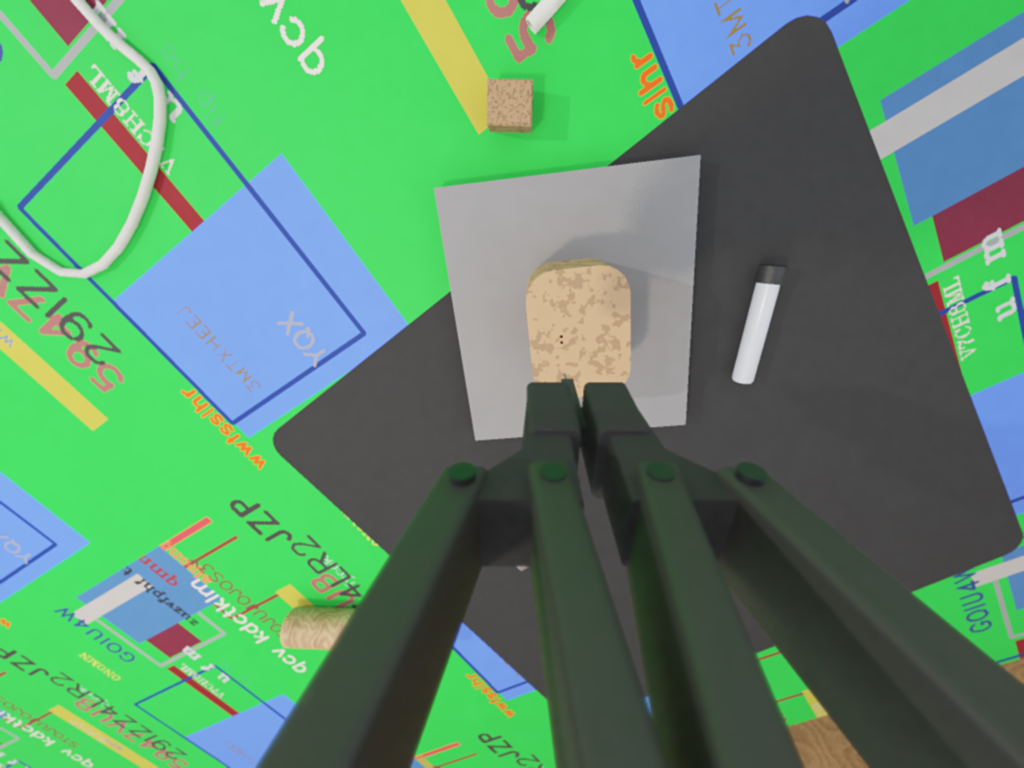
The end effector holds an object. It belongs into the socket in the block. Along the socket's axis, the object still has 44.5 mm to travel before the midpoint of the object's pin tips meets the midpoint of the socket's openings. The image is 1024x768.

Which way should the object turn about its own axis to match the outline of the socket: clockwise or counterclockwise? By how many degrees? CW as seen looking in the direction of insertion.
Can't tell exactly from this view: somewhere between 13° clockwise and 18° counterclockwise. A closer look or another angle would help.

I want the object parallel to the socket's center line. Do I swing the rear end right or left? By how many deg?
Can't tell exactly from this view: somewhere between 12° left and 24° right. I'd look again from closer, or from another side.

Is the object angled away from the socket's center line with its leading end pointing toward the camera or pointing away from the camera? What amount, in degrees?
Unclear from this view: somewhere between 29° toward and 9° away. A closer look or another angle would help.

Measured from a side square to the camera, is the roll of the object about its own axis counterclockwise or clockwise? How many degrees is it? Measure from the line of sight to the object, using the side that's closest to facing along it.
Can't tell exactly from this view: somewhere between 25° clockwise and 6° counterclockwise. I'd look again from closer, or from another side.

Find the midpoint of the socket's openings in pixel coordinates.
(561, 339)

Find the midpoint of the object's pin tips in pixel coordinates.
(564, 378)

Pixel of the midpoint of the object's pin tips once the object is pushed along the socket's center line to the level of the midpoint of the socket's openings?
(556, 339)

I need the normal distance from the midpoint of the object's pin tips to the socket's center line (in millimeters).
2.2 mm
